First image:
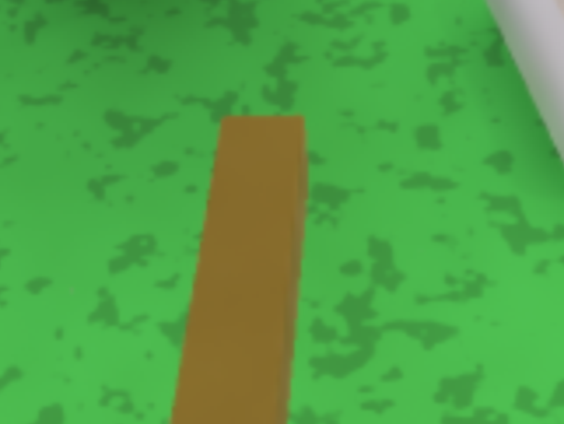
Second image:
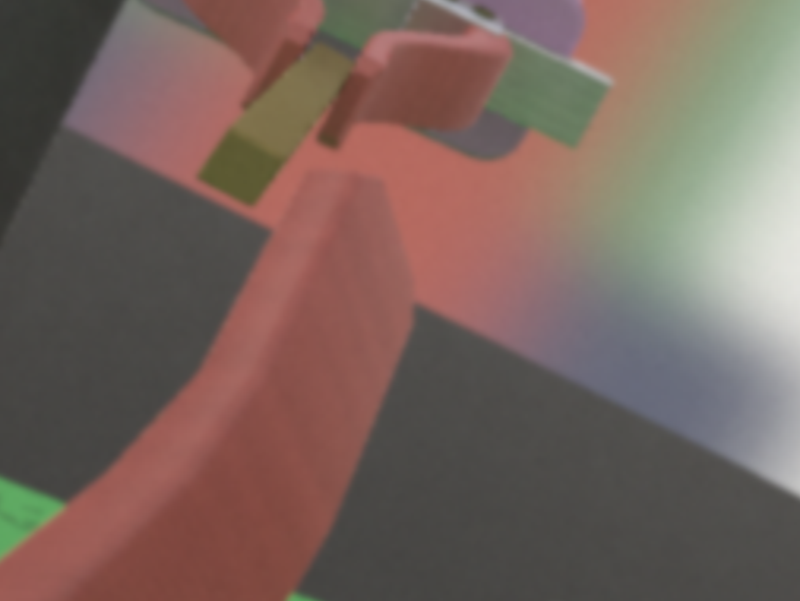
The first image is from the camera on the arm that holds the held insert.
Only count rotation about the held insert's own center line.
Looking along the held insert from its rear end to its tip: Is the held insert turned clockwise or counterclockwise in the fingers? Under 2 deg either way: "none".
counterclockwise
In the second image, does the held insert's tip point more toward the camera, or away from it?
toward
